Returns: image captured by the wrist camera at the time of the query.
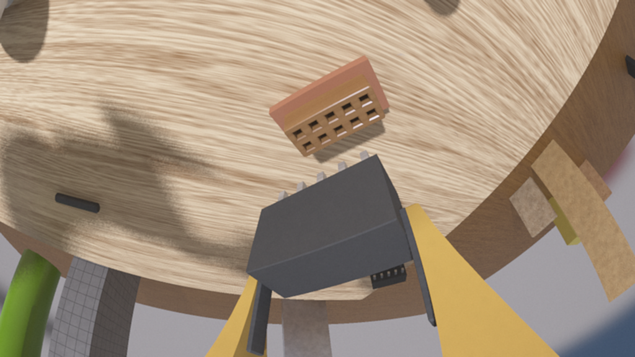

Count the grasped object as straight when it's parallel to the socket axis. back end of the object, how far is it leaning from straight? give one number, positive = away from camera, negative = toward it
-9.6°
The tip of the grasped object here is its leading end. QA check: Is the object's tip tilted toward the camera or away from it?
The tip is tilted 9.6° away from the camera.
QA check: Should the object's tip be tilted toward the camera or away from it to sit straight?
The tip should be tilted 9.6° toward the camera.
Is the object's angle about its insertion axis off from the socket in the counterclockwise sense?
Yes.
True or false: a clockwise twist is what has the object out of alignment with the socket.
False
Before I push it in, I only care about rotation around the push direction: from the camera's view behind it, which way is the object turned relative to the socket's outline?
Counterclockwise
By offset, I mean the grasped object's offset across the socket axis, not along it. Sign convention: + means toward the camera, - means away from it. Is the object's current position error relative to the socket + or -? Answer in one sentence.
The error is -.
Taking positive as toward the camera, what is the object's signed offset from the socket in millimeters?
-2.7 mm
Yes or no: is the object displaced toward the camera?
No
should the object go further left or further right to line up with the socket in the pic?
further right
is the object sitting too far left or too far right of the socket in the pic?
too far left
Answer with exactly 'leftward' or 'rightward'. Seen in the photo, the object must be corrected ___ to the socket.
rightward
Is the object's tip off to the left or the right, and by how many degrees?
The right, 4.6°
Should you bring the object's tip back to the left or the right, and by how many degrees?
The left, 4.6°
